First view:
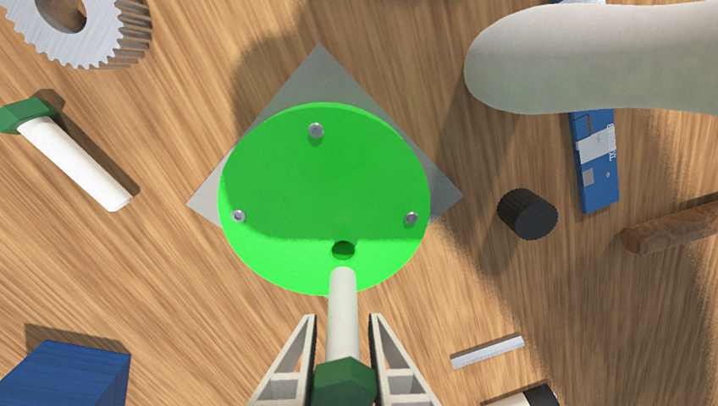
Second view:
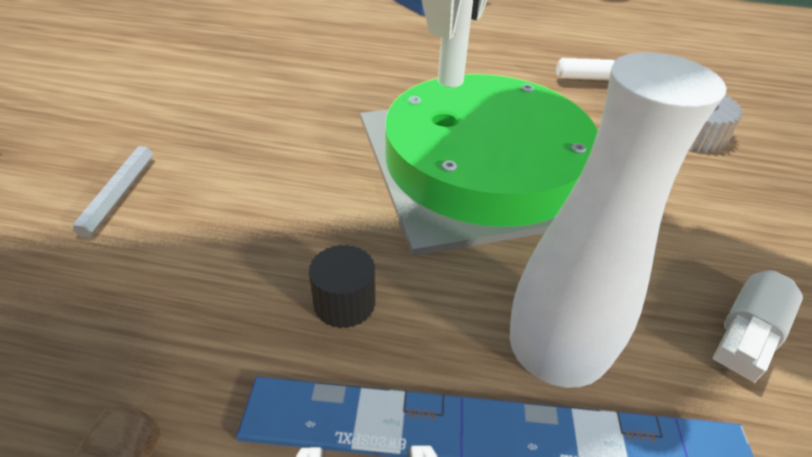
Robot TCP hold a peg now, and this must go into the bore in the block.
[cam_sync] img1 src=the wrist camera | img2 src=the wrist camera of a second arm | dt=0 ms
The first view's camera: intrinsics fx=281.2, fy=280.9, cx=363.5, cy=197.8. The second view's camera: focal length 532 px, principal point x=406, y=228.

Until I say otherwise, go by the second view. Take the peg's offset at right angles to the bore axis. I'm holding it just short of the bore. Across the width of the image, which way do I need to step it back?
To the left.
